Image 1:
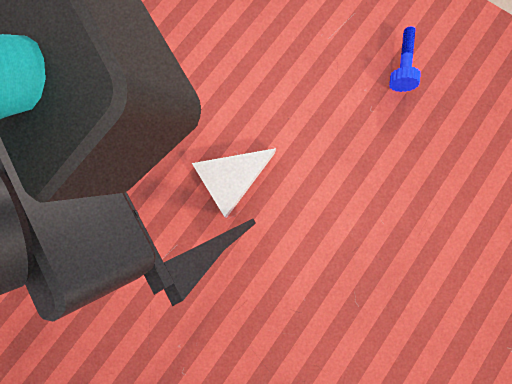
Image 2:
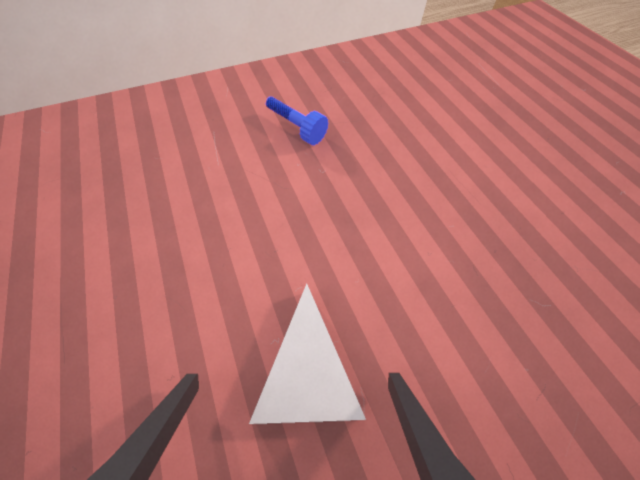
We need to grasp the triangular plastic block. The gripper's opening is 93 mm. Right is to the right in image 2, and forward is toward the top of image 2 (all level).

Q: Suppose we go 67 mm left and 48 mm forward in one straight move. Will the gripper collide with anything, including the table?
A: Yes
